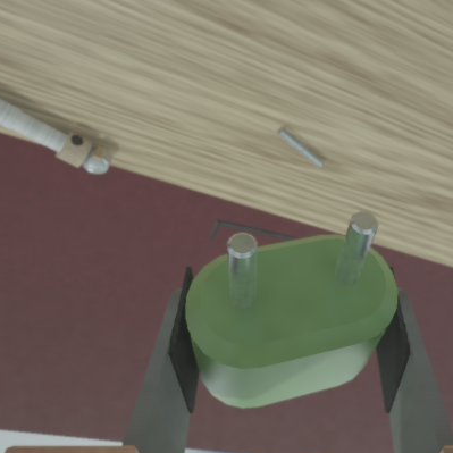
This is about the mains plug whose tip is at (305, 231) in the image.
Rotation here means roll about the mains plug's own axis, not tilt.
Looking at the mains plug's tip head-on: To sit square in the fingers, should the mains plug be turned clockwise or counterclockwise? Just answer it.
Clockwise

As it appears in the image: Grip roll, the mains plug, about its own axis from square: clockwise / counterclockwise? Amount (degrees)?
Counterclockwise, 15 degrees

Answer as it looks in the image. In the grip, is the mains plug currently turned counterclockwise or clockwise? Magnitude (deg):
Counterclockwise, 15 degrees
